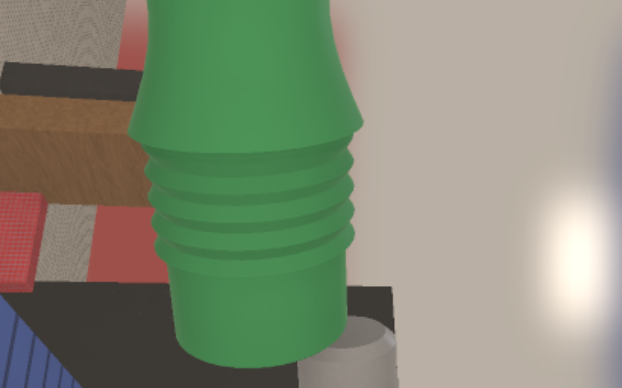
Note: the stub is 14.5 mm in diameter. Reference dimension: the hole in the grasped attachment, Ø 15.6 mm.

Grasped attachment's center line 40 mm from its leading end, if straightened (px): (238, 31)
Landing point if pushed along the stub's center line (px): (264, 335)
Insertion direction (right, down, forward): [0.03, 0.96, 0.26]
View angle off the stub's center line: 67°
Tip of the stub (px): (345, 331)
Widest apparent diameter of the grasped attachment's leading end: 171 px
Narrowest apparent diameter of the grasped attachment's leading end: 83 px
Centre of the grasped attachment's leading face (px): (262, 323)
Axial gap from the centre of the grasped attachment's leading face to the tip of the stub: 2.0 mm
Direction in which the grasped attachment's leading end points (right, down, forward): [0.00, 0.93, 0.37]
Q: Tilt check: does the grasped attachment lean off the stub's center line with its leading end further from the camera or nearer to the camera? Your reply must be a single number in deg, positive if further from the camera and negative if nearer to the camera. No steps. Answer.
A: 7
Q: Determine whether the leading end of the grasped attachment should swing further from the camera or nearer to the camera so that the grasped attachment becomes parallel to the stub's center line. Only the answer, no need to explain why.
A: Nearer
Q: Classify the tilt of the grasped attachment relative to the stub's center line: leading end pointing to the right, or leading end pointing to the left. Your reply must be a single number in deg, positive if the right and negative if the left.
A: -1
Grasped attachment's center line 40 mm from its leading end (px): (242, 32)
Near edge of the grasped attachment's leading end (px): (260, 369)
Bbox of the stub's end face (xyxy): [306, 316, 385, 348]
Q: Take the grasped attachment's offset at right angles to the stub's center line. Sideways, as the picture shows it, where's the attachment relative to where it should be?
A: Too far left
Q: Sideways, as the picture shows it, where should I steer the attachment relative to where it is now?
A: Further right
